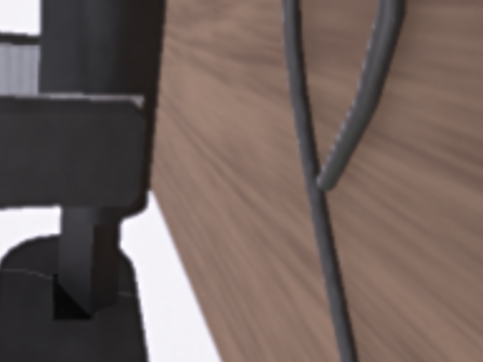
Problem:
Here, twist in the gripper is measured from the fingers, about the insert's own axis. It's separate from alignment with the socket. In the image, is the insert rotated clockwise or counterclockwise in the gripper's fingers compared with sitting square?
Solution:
counterclockwise
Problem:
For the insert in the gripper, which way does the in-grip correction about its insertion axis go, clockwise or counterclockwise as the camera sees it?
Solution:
clockwise
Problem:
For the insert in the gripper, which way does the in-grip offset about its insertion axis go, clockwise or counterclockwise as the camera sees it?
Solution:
counterclockwise
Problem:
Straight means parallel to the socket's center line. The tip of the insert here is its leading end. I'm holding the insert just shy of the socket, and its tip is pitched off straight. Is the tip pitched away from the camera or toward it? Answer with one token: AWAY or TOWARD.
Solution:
TOWARD
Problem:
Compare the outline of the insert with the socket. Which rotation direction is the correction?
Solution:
Clockwise
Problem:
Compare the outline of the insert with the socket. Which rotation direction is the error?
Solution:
Counterclockwise
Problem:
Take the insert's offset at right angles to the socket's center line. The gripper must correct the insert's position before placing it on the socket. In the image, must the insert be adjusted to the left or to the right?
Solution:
To the left
